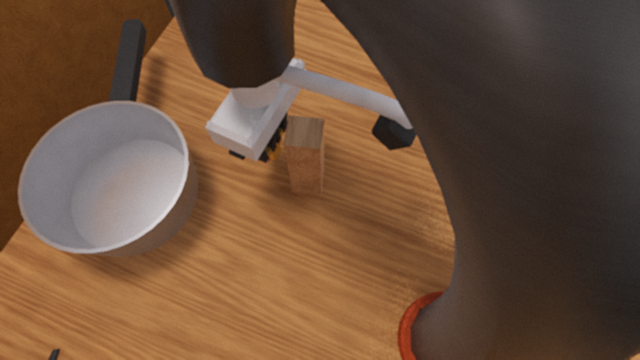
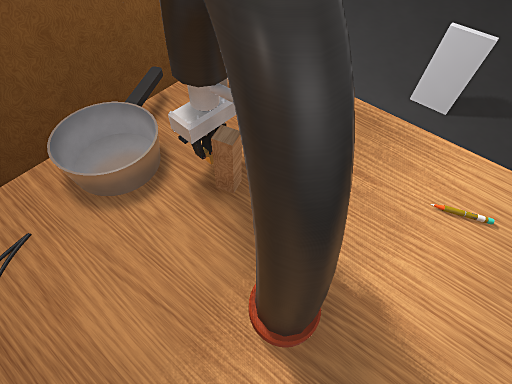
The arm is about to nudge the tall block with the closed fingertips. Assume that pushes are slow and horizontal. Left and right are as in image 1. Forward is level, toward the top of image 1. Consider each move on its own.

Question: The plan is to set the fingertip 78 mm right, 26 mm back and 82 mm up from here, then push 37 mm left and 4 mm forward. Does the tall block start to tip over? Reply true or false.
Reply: true

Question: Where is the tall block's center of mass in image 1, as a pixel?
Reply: [306, 159]

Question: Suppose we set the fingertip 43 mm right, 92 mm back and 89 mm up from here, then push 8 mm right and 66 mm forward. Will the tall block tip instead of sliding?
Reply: Yes.
